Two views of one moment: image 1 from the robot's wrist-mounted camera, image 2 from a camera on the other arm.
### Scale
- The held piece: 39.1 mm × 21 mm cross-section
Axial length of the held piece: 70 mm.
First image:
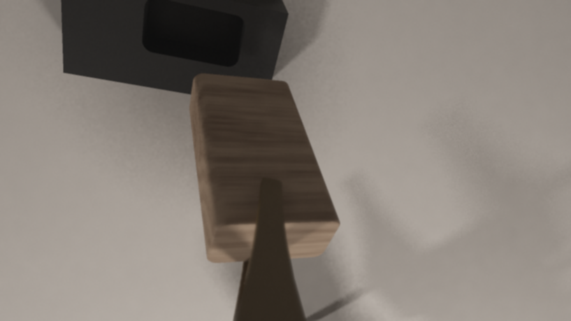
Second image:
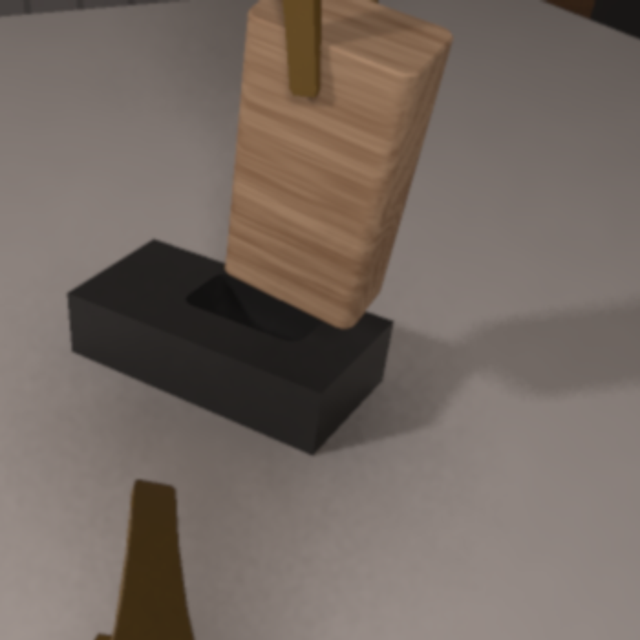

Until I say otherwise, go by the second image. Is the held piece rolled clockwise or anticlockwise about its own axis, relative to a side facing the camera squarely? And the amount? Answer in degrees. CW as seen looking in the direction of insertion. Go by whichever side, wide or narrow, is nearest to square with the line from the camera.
22.9 degrees clockwise

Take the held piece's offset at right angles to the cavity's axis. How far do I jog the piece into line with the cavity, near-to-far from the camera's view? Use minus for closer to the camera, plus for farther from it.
+23.0 mm

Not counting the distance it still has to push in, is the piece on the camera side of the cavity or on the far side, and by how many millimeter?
On the camera side, 23.0 mm.

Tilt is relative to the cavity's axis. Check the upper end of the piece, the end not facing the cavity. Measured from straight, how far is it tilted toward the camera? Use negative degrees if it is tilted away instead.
14.0°

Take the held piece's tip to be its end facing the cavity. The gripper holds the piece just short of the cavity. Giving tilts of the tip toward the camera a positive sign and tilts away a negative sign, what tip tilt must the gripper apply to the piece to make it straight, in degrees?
+14.0°

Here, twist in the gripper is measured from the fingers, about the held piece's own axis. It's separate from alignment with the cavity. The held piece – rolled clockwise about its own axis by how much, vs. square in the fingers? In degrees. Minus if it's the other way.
-0.9

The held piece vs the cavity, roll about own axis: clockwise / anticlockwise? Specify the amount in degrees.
0.9 degrees anticlockwise

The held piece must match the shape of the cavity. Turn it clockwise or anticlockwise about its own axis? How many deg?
0.9 degrees clockwise

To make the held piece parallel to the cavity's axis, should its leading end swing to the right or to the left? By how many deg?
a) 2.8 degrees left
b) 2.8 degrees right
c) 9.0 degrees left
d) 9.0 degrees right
b

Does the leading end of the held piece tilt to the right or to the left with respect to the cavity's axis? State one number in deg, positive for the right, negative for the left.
-2.8
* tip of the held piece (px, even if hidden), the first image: (239, 97)
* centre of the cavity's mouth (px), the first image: (193, 34)
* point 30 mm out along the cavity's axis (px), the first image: (189, 60)
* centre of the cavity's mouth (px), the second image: (256, 305)
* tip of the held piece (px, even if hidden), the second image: (302, 278)
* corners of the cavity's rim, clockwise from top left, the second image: (179, 301), (221, 271), (335, 310), (297, 345)
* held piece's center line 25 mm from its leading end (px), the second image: (316, 203)
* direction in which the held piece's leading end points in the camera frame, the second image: [-0.03, 0.57, 0.82]
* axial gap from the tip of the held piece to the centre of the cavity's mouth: 22.9 mm
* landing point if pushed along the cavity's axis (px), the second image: (294, 350)
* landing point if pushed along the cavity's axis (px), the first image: (237, 75)

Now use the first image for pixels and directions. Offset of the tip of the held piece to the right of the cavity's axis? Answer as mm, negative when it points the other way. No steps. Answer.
19.3

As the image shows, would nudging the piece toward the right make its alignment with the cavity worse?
Yes

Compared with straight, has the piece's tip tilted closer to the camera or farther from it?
Closer to the camera.
